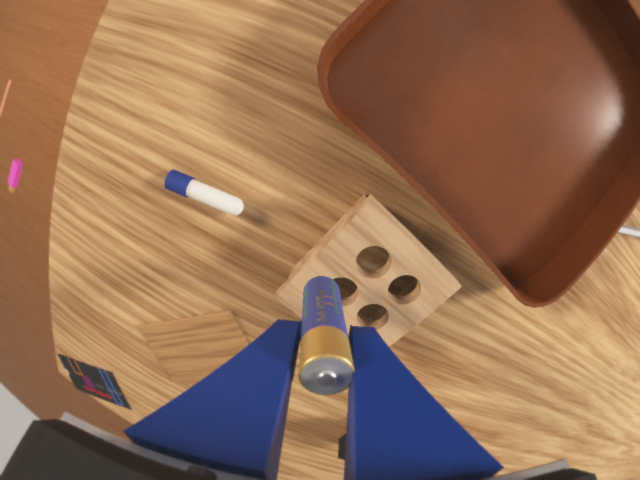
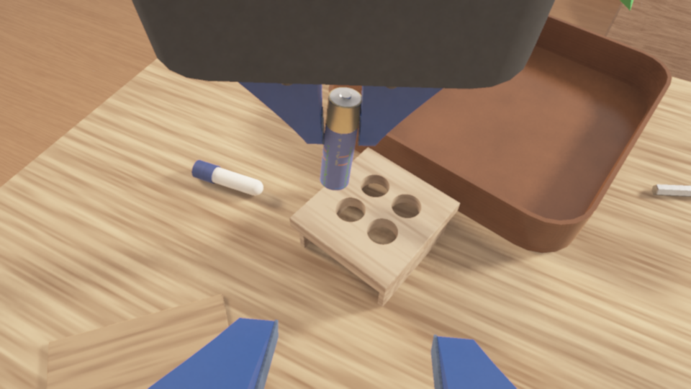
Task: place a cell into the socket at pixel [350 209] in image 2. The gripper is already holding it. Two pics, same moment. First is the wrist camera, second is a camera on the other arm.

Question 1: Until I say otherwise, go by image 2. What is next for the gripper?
Tilt the cell's rear end 5° left and 5° toward the camera, pivoting on its tip. Move the cell 8.2 mm right and 7.6 mm toward the camera. Then push it straight in.
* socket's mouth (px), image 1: (341, 292)
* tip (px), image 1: (321, 292)
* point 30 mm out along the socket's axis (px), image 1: (340, 334)
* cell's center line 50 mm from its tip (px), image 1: (326, 377)
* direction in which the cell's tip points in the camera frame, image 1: [-0.02, -0.28, 0.96]
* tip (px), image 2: (334, 180)
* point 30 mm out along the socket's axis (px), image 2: (352, 170)
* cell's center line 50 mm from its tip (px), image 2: (345, 97)
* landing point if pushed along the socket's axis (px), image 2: (334, 197)
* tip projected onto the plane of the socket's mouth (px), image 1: (323, 276)
